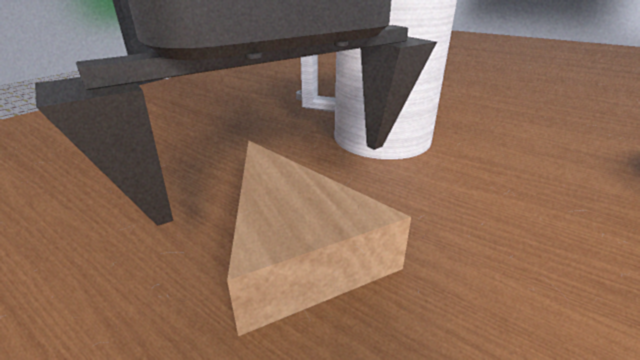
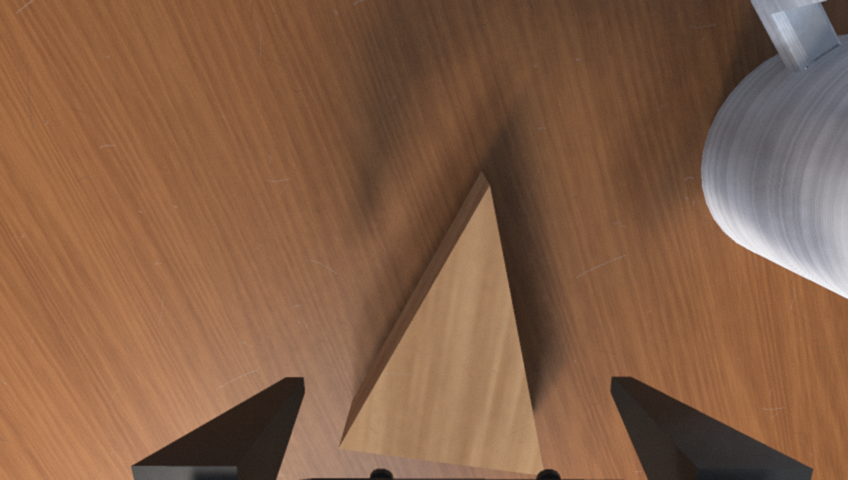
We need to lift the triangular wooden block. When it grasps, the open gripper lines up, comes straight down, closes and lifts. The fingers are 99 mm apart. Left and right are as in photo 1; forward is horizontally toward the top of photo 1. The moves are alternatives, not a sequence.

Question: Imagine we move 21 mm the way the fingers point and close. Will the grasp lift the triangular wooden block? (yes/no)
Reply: yes

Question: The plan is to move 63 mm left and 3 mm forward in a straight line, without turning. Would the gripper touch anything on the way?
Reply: No

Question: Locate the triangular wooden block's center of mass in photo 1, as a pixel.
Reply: (294, 224)

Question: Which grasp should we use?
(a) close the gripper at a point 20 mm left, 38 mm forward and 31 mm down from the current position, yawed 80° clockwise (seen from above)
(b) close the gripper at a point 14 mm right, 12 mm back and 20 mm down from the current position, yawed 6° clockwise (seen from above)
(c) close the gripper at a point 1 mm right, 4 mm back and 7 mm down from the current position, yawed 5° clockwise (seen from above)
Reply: (b)

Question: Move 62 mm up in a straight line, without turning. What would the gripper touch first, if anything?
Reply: Nothing
